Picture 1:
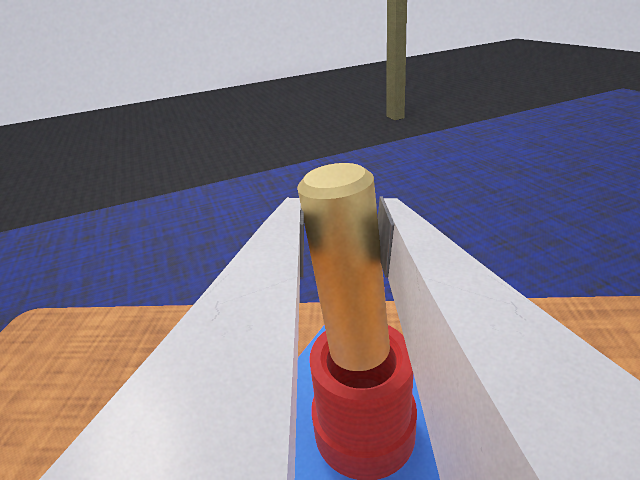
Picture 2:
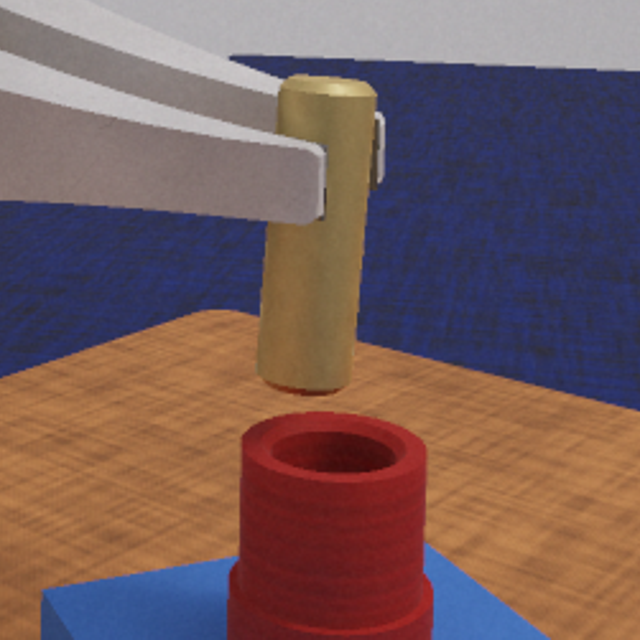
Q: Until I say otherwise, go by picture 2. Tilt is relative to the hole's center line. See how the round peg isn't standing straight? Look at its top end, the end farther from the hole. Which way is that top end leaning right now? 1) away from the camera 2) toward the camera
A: 1
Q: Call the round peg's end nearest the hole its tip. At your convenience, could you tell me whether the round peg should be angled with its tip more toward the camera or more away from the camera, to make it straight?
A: Away
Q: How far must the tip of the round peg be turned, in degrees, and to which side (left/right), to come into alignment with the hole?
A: 4 degrees, right
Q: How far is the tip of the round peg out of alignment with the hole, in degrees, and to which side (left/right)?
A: 4 degrees, left
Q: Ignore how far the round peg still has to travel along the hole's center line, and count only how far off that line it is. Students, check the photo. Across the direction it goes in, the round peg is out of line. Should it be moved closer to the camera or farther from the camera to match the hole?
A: Closer
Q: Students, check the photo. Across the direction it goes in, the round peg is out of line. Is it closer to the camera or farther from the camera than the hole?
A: Farther
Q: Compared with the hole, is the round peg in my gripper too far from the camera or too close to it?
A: It's too far from the camera.
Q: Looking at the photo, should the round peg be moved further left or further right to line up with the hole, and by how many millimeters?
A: Further right, 6 mm
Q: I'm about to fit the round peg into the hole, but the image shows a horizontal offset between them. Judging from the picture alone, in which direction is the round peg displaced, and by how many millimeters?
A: Left, 6 mm.
